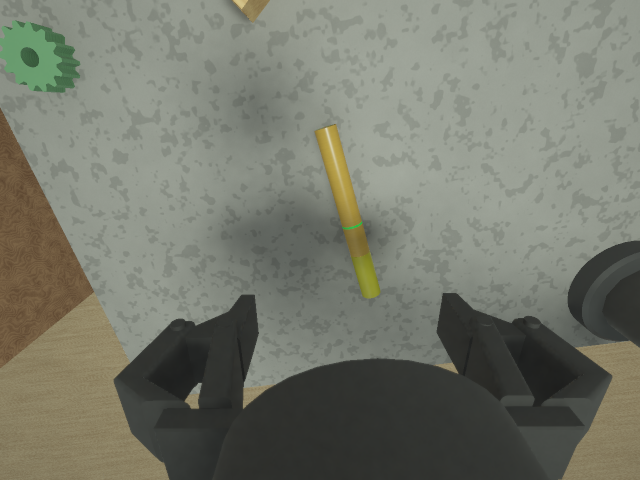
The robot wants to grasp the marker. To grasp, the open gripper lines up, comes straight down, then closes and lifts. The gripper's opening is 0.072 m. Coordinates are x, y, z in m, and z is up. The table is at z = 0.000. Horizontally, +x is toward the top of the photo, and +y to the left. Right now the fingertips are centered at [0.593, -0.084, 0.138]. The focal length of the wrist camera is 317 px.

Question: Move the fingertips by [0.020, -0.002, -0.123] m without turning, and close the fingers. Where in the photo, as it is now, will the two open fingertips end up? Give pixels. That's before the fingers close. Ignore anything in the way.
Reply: [288, 190] and [387, 189]

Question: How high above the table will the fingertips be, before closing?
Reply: 0.015 m

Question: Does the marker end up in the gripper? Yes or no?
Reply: No

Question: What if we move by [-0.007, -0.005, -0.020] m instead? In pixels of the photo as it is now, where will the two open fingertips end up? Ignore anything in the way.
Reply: [277, 302] and [433, 301]

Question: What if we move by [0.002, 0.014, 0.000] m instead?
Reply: [219, 309] and [403, 308]
